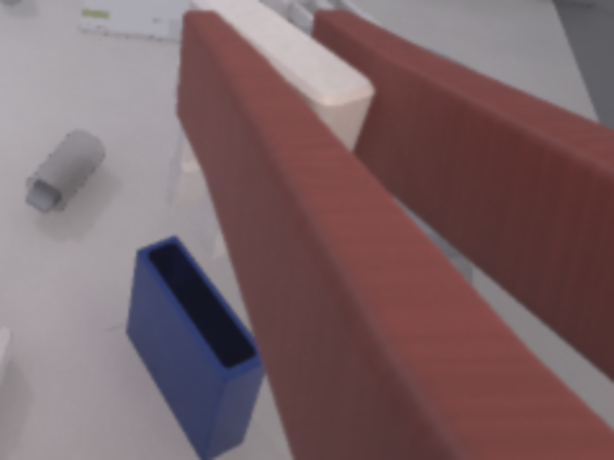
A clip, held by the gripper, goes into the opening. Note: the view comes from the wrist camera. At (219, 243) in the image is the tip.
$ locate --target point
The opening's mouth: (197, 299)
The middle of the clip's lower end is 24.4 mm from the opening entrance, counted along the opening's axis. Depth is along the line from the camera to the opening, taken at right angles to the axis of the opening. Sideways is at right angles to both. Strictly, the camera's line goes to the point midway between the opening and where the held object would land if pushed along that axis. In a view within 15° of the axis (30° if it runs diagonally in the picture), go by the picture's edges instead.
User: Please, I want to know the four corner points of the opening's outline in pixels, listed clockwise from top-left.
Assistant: (144, 252), (174, 240), (259, 354), (225, 370)

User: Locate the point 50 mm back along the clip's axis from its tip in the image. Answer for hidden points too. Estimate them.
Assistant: (273, 32)

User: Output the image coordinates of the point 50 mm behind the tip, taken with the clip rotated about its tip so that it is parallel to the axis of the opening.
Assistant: (264, 34)

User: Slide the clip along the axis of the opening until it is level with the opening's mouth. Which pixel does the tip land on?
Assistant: (202, 319)

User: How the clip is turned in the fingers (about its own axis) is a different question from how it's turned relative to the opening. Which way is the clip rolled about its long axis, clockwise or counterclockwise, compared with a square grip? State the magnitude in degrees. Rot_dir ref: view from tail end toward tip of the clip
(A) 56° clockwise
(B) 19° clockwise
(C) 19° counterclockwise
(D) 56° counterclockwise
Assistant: C

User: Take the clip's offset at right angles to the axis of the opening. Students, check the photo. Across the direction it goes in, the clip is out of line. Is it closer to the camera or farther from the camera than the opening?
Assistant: Closer

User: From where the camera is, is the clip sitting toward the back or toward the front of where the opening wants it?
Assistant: front

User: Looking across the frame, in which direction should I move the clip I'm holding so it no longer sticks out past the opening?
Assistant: To the left.

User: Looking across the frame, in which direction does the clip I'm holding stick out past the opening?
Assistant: To the right.
